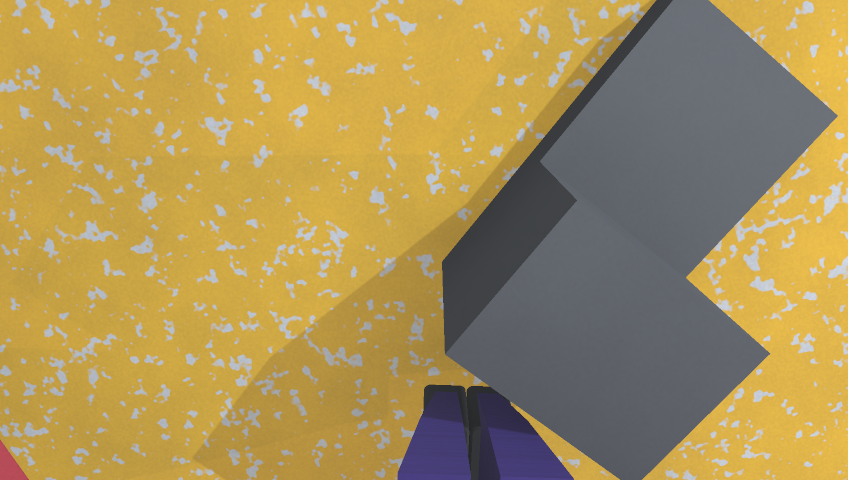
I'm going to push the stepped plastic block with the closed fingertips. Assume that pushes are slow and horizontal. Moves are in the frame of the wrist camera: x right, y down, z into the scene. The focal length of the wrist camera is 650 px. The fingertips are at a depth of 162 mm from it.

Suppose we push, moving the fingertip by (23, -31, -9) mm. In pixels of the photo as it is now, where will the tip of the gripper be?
(563, 291)

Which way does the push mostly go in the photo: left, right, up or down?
up

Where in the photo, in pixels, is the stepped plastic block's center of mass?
(601, 255)

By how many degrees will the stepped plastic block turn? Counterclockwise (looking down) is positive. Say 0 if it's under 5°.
0
